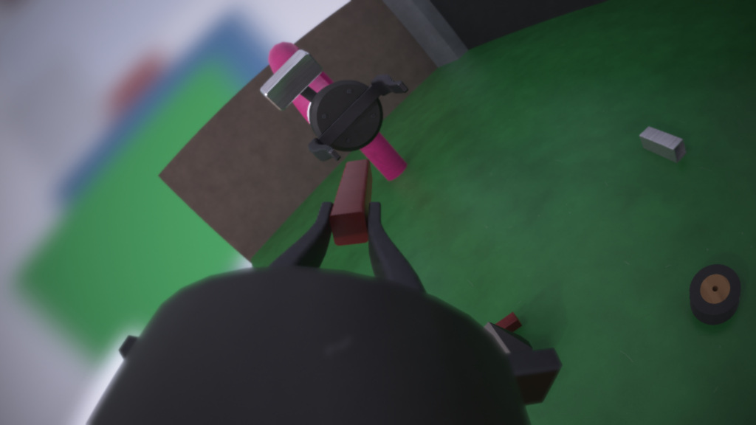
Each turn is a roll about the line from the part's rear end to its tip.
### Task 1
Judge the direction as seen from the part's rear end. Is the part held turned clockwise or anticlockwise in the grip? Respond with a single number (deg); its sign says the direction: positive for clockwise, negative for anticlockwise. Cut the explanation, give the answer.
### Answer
-8.1
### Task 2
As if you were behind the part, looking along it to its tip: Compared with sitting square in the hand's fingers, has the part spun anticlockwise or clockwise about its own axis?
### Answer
anticlockwise
